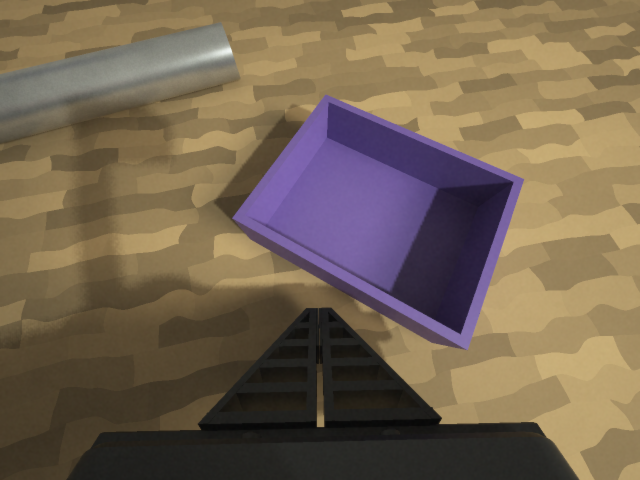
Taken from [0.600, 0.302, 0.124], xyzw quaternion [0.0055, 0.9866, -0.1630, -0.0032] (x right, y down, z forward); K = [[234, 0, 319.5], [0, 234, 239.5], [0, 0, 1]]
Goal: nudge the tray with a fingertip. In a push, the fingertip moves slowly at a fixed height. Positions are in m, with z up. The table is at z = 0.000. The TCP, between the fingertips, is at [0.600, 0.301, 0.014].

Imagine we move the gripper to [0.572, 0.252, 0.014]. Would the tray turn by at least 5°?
No.

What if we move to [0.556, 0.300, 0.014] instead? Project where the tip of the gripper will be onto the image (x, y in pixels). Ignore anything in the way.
[416, 313]

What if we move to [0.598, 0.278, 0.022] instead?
[322, 261]
